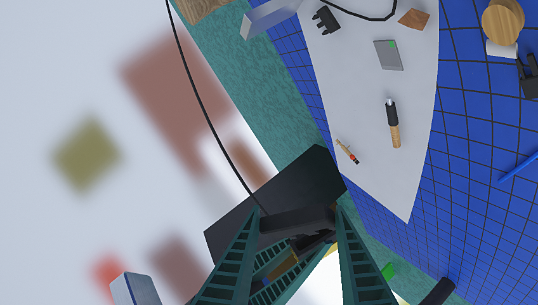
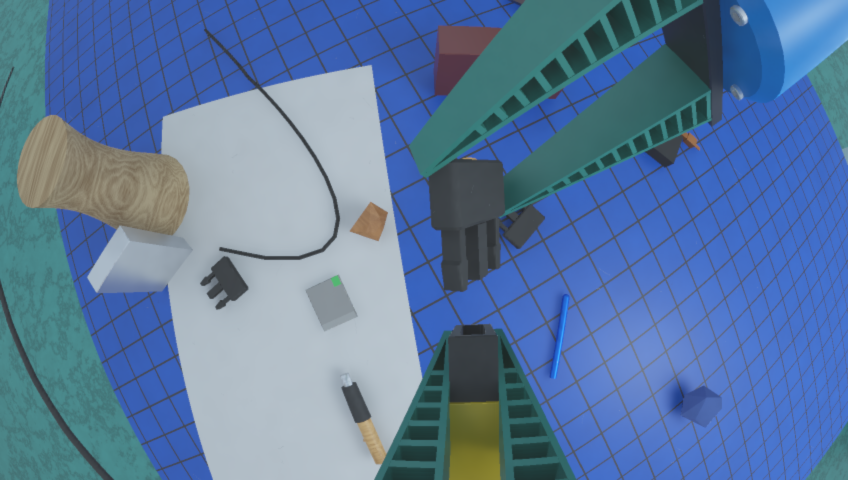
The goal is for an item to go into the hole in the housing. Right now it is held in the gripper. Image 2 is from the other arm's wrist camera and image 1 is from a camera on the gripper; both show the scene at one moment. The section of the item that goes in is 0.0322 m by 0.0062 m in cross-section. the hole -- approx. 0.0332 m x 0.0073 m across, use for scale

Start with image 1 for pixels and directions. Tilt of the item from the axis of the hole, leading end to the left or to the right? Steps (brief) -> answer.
Leading end at (313, 229)
30 mm back along its center line: (295, 221)
If it were straight, that would be at (310, 210)
The difference has a component of 16.6 px to the left
At about 2.0 px/mm, that's 16.6 / 2.0 = 8.3 mm
Its tail end leans asin(8.3 / 30) = 16° that way, so its leading end points to the right
=> Right
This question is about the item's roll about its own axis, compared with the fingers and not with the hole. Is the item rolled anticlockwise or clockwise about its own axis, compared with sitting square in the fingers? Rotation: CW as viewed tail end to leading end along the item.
Anticlockwise
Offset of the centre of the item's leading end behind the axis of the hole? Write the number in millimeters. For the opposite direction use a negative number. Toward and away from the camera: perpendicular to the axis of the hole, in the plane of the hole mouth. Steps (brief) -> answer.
Image 1: leading end at (313, 229), hole at (317, 234)
Image 2: leading end at (474, 277), hole at (473, 329)
Let g be the gap along the axis, d the offset away from image 1's camera, and s the offset to the right in image 1
s ≈ -1.9 mm
In image 1 it looks 3.0 mm out along the axis: 0.31 g + 0.95 d + 0.02 s = 3.0
In image 2 it looks 15.8 mm out along the axis: 1.0 g + 0.04 d + 0.08 s = 15.8
Solving: g = 16.0 mm, d = -2.0 mm
=> -2.0
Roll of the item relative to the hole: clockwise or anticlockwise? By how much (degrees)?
25 deg clockwise
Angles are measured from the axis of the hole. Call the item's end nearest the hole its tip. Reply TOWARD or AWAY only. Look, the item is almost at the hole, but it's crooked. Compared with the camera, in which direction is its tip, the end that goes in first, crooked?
AWAY
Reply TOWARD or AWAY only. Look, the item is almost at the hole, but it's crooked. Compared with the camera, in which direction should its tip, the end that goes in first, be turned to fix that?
TOWARD
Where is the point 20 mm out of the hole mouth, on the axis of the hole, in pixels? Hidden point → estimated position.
(316, 224)
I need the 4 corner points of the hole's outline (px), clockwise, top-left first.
(293, 242), (335, 216), (341, 225), (299, 251)
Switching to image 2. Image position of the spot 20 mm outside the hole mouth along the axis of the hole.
(470, 265)
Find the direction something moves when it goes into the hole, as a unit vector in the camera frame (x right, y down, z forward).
[0.03, 0.99, -0.16]
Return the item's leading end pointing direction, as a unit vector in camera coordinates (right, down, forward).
[0.06, 0.99, 0.14]
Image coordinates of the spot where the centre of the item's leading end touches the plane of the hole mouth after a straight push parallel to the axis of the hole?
(476, 329)
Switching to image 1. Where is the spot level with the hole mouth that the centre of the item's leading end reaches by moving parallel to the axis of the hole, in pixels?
(315, 237)
